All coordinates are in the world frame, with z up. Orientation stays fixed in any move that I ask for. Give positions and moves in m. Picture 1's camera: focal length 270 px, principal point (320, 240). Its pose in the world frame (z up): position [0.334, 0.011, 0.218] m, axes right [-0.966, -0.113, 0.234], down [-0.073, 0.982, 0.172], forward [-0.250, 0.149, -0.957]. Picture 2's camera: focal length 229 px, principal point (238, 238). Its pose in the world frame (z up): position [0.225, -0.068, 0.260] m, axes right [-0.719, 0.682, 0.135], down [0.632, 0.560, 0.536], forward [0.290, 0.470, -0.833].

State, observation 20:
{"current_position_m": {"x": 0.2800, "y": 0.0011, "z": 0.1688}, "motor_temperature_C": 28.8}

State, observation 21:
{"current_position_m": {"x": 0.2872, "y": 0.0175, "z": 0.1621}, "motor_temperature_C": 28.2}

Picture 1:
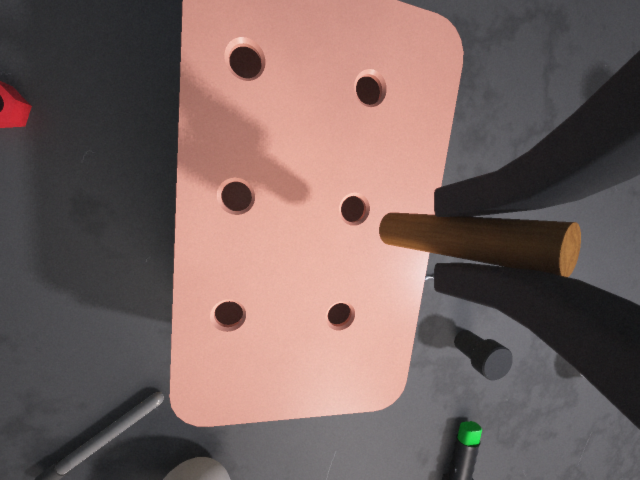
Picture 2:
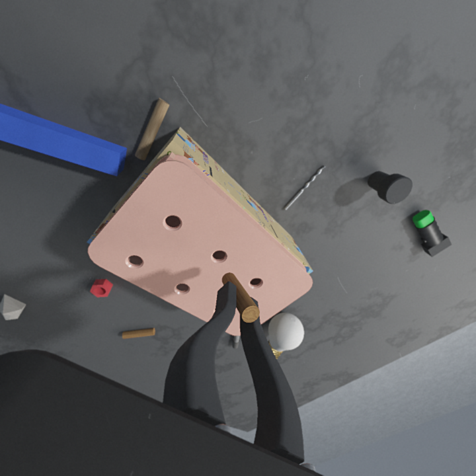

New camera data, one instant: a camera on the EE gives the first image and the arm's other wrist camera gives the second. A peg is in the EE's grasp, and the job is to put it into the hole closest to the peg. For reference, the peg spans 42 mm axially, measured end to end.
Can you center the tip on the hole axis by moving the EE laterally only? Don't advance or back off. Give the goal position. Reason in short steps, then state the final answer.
Now at {"x": 0.2872, "y": 0.0175, "z": 0.1621}
Move by {"x": 0.0029, "y": -0.0040, "z": 0.0000}
x: 0.2872 + 0.0029 = 0.2901
y: 0.0175 - 0.0040 = 0.0135
z: 0.1621 + 0.0000 = 0.1621
Answer: {"x": 0.2901, "y": 0.0135, "z": 0.1621}
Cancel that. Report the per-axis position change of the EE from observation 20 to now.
{"x": 0.0072, "y": 0.0164, "z": -0.0067}
